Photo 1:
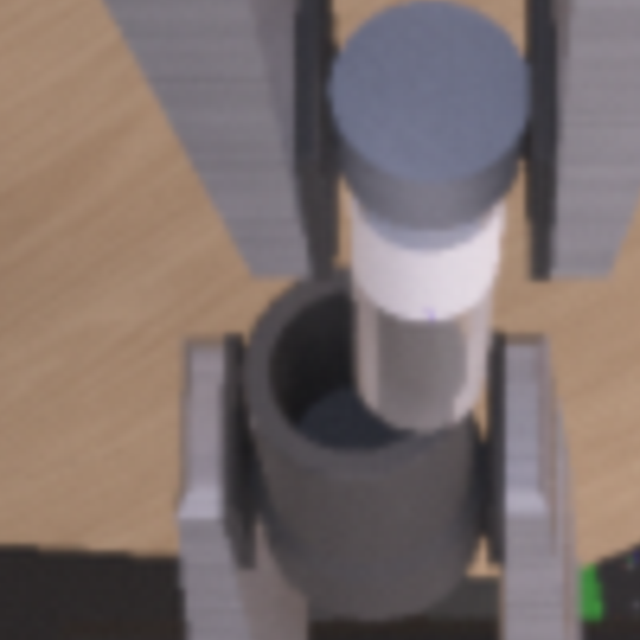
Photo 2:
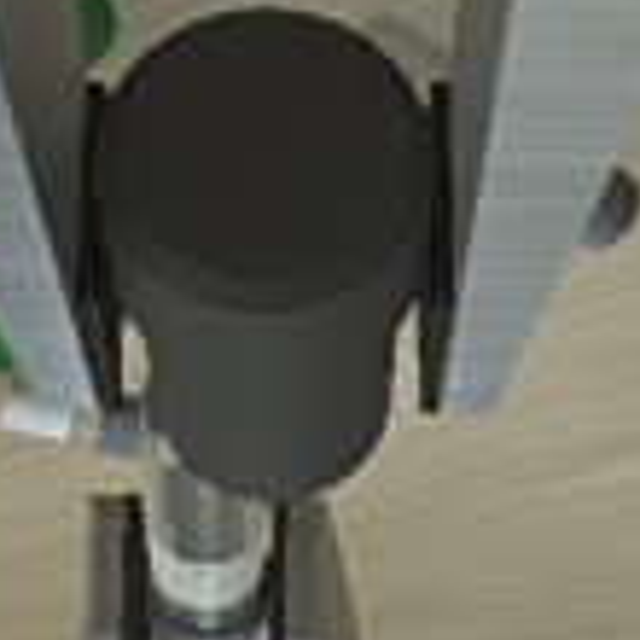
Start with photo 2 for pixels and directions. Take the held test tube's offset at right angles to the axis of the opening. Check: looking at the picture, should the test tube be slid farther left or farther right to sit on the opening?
Farther right
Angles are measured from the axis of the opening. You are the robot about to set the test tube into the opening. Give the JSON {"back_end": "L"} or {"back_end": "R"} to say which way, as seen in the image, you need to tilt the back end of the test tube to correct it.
{"back_end": "R"}
